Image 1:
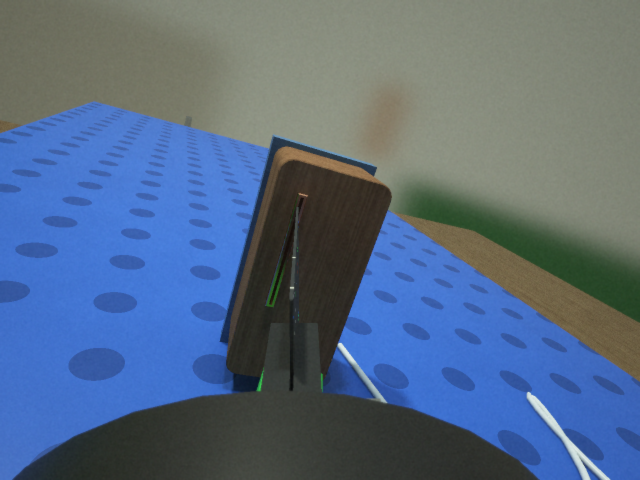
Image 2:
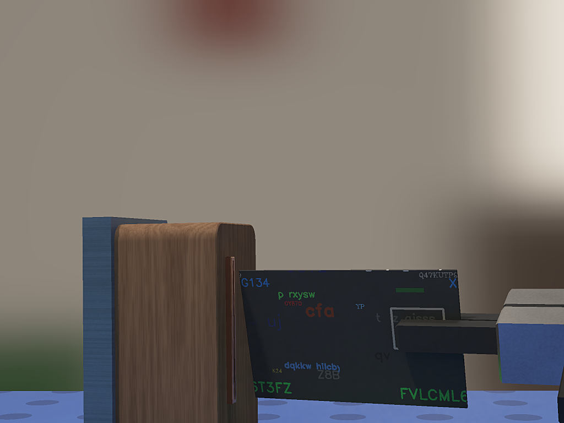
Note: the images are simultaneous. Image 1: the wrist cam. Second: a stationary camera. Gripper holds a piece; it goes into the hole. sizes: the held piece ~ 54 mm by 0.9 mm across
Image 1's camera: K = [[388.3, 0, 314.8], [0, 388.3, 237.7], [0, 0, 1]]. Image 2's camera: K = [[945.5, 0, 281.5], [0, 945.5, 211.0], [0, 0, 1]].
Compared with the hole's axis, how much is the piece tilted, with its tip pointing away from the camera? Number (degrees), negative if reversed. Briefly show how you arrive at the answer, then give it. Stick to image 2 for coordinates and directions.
If it were straight, the piece would be seen about 73° from end-on
It's seen about 66° from end-on
Its back end leans 73 - 66 = 7° closer to the camera, so its tip points farther from the camera
Answer: 7
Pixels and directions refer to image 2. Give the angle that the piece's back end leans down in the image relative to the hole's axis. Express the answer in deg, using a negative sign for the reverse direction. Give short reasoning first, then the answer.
Tip at (247,334)
50 mm back along its center line: (367,337)
If it were straight, that would be at (371,335)
The difference has a component of 1.7 px down in the image
At about 2.63 px/mm, that's 1.7 / 2.63 = 0.6 mm
Its back end leans asin(0.6 / 50) = 1° that way, so its tip points up in the image
Answer: 1
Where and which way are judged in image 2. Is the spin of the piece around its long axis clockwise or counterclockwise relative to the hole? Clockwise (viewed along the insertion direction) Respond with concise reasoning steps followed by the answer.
Across its tip, its midline runs from (239,273) to (255,393)
Matched to the hole, that would run from (246,270) to (248,399)
So it's rolled about 16° counterclockwise
Answer: Counterclockwise
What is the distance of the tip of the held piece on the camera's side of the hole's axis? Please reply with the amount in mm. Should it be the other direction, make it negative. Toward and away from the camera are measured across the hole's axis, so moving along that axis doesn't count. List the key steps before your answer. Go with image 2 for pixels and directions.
Image 2: tip at (247,334), hole at (234,329)
Image 1: tip at (297,264), hole at (285,253)
Let g be the gap along the axis, d the offset away from image 2's camera, and s the offset downward in image 2
s ≈ 1.9 mm
In image 2 it looks 5.4 mm out along the axis: 0.95 g + 0.3 d = 5.4
In image 1 it looks 4.6 mm across the axis (right is positive): 0.86 d - 0.51 s = 4.6
Solving: g = 3.6 mm, d = 6.5 mm
Answer: -6.5
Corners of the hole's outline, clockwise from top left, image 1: (300,199), (303,200), (272,303), (269,302)
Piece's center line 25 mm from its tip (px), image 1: (296,288)
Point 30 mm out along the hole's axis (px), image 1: (291,283)
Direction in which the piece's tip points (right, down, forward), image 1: [-0.03, -0.32, 0.95]
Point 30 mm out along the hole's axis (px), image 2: (308,330)
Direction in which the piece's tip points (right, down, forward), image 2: [-0.93, 0.03, 0.37]
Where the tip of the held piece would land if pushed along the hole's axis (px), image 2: (238,334)
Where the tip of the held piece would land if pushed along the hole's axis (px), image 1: (297,261)
